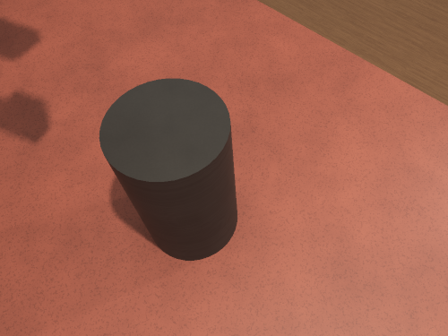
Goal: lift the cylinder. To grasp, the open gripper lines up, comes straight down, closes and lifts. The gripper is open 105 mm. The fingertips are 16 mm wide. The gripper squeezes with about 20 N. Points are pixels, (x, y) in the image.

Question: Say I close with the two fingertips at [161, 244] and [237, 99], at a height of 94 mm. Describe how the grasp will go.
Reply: It's held firmly, and lifts cleanly.
